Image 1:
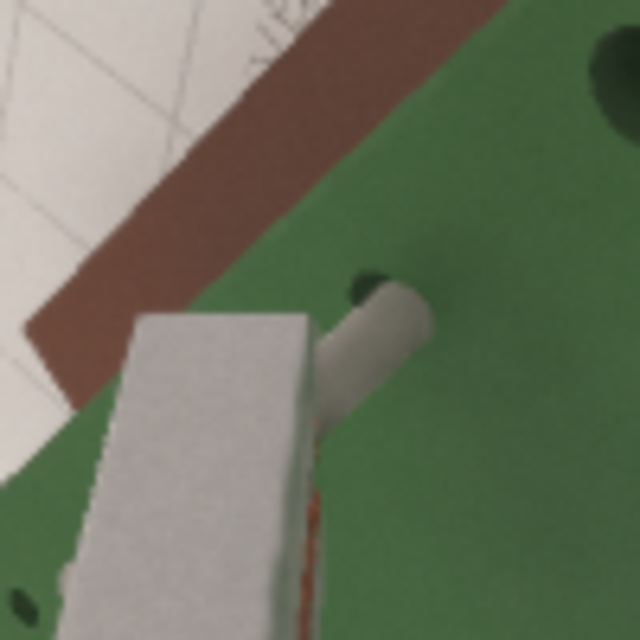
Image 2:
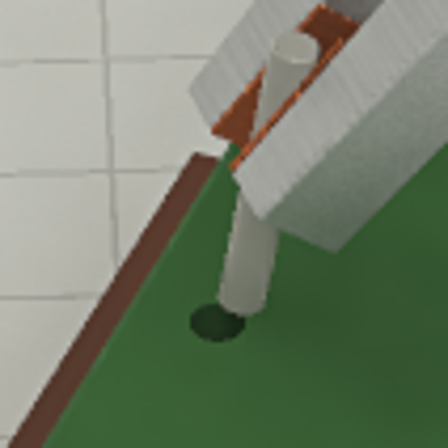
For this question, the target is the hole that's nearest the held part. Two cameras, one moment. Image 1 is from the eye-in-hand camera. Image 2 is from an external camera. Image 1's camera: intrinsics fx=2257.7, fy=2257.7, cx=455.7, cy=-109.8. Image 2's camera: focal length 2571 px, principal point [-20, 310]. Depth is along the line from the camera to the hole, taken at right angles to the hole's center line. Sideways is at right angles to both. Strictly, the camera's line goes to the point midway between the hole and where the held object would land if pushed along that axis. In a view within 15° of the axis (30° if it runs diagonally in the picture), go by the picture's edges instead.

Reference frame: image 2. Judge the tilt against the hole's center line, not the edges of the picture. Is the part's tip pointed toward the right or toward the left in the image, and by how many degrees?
Toward the left, 7°
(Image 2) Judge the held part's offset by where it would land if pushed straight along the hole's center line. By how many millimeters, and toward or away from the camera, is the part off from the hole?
2.3 mm away from the camera.
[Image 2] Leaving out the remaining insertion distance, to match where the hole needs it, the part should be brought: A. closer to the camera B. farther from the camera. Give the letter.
A
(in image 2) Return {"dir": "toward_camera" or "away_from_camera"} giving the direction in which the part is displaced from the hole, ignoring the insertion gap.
{"dir": "away_from_camera"}
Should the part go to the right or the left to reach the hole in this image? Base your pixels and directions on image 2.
The left
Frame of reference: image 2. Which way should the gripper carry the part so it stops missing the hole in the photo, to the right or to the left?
It should carry it to the left.
